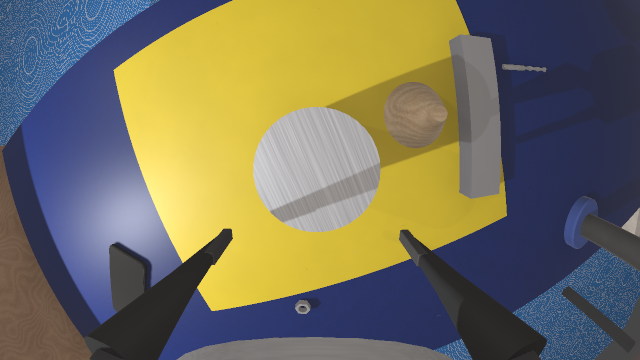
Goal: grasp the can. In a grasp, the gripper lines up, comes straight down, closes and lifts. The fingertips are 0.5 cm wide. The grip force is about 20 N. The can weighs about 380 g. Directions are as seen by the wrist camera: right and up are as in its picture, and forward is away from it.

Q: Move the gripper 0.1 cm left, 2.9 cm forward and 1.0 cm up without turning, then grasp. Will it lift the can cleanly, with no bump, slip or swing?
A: No.
